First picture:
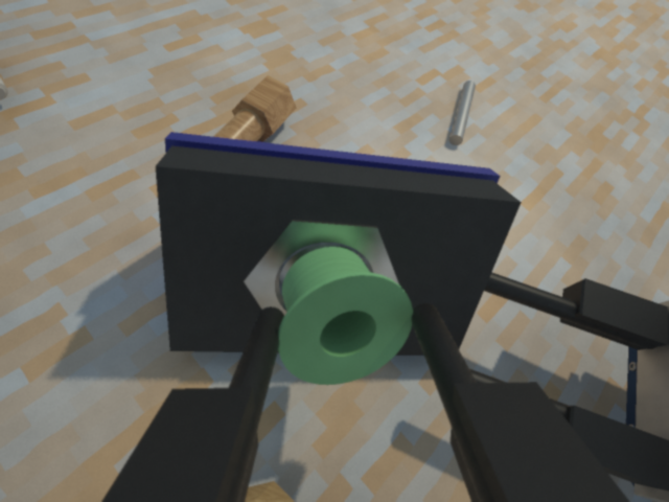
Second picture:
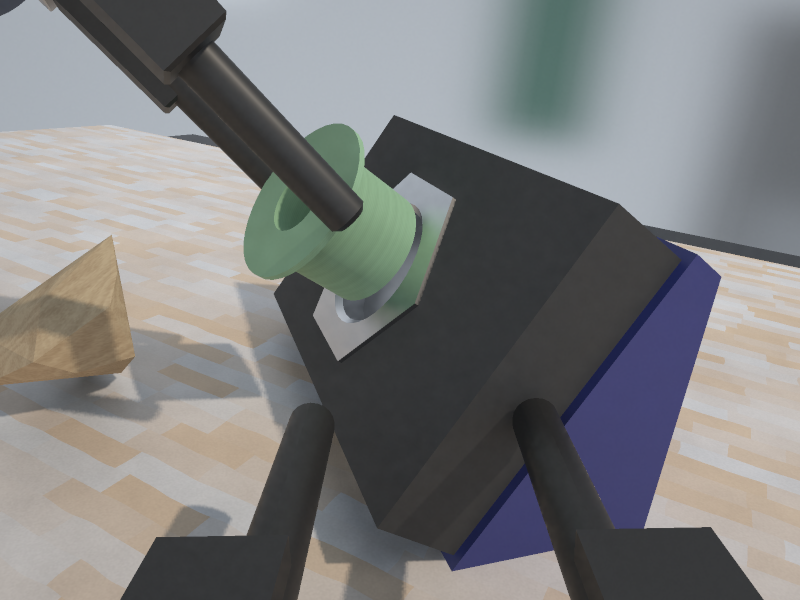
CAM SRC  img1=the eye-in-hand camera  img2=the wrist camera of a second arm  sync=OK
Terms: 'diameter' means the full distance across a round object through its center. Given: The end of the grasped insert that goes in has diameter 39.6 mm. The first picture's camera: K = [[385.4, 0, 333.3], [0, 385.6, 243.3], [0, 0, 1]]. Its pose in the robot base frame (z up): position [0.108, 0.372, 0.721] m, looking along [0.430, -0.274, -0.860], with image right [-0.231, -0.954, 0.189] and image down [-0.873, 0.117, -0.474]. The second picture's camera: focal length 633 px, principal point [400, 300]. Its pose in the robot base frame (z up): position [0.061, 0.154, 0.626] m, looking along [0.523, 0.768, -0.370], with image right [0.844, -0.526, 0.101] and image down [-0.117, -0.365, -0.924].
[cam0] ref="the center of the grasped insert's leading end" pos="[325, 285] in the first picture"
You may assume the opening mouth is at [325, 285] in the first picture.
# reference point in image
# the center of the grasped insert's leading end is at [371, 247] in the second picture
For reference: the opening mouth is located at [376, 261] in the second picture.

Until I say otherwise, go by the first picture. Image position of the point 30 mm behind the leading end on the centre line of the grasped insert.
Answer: [346, 329]

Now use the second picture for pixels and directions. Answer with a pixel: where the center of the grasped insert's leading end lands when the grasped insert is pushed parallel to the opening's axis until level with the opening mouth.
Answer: [381, 253]

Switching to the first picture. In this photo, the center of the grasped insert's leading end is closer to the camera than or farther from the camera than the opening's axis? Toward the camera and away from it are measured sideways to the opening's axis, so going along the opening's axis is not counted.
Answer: closer

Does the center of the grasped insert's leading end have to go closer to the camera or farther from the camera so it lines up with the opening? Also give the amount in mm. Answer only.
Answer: farther, 3.3 mm

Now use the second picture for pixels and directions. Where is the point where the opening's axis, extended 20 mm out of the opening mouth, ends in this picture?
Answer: [329, 232]

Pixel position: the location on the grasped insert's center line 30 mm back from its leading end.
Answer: [304, 202]

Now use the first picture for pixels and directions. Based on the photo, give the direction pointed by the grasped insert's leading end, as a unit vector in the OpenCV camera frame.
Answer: [-0.28, -0.48, 0.83]

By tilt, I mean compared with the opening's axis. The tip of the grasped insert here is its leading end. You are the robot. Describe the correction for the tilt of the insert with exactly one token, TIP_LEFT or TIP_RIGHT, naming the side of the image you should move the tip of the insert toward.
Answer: TIP_RIGHT

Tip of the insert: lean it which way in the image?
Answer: Right

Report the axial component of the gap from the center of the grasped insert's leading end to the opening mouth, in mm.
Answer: 4.3 mm

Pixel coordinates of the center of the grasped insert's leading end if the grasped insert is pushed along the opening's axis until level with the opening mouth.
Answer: [324, 279]

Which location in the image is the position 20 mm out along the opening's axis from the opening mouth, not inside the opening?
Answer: [330, 314]
